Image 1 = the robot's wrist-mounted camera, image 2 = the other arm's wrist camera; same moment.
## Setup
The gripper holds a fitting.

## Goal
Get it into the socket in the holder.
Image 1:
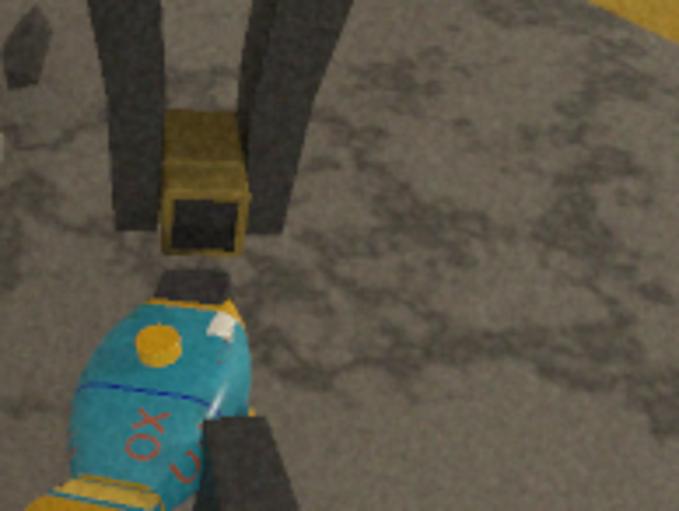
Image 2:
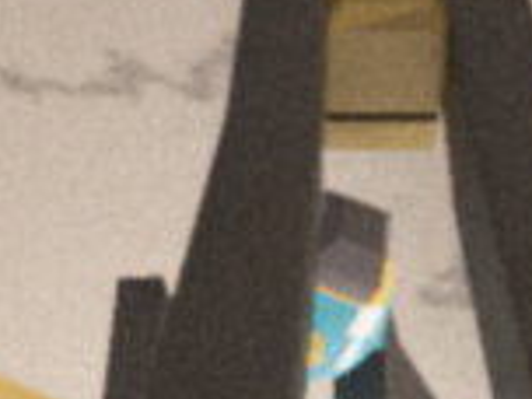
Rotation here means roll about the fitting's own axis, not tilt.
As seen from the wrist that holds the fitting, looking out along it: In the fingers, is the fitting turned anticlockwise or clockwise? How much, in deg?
anticlockwise, 11 deg
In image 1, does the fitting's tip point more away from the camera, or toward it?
away
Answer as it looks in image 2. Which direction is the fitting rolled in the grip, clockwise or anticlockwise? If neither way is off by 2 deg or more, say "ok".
clockwise
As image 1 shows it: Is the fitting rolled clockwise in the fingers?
no
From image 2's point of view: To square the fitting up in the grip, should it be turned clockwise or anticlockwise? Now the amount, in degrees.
anticlockwise, 11 deg
